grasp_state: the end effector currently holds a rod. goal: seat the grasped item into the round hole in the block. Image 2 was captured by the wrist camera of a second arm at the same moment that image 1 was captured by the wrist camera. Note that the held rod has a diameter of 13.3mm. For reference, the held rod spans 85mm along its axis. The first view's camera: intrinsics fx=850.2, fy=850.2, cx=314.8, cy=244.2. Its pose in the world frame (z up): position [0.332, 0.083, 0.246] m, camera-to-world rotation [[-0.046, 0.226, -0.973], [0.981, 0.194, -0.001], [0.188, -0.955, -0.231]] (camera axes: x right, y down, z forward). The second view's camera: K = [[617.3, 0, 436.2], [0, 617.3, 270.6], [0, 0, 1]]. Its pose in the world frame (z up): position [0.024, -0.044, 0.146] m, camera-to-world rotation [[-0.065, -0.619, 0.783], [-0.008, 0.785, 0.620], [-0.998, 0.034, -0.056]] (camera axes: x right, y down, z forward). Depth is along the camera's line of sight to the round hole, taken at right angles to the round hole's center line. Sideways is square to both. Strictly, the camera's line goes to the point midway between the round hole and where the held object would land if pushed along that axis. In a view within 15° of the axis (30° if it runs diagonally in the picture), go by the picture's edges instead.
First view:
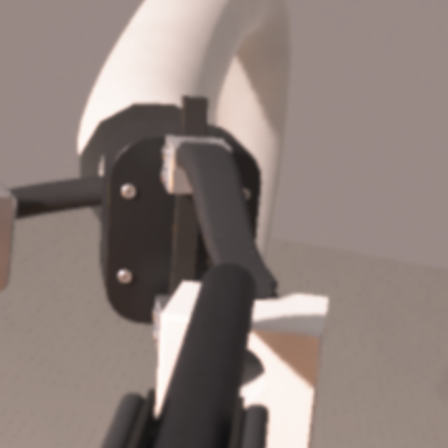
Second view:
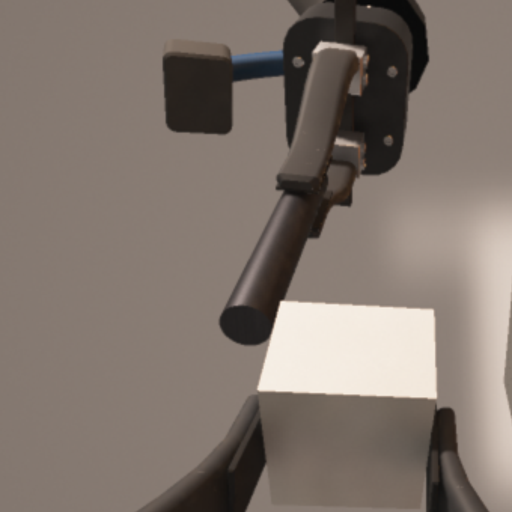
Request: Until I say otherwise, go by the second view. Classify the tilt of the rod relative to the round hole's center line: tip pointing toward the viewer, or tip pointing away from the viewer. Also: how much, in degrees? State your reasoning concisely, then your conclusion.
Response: Tip at (245, 326)
50 mm back along its center line: (289, 227)
If it were straight, that would be at (280, 217)
The difference has a component of 6.9 px away from the viewer
At about 2.55 px/mm, that's 6.9 / 2.55 = 2.7 mm
Its tail end leans asin(2.7 / 50) = 3° that way, so its tip points toward the viewer
Answer: Toward, 3°

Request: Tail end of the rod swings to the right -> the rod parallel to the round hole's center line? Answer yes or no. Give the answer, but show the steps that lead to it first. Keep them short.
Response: Tip at (245, 326)
50 mm back along its center line: (289, 227)
If it were straight, that would be at (280, 217)
The difference has a component of 10.9 px to the right
At about 3.23 px/mm, that's 10.9 / 3.23 = 3.4 mm
Its tail end leans asin(3.4 / 50) = 4° that way, so its tip points to the left
Answer: No

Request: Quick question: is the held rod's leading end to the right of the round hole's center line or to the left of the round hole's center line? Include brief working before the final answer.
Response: Tip at (245, 326), round hole at (341, 359)
Gap along the axis ≈ 8.1 mm
Pushed straight in, it lands at (238, 348)
Its miss has a component of 103.4 px to the left
Scale that way ≈ 4.14 px/mm
Offset = 103.4 / 4.14 = 25.0 mm
Answer: Left
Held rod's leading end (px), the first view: (228, 289)
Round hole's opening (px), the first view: (233, 374)
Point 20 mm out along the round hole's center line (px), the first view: (220, 410)
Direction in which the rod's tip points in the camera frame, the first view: [-0.01, -0.33, 0.95]
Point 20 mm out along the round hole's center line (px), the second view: (348, 305)
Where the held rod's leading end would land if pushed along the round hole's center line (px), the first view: (233, 279)
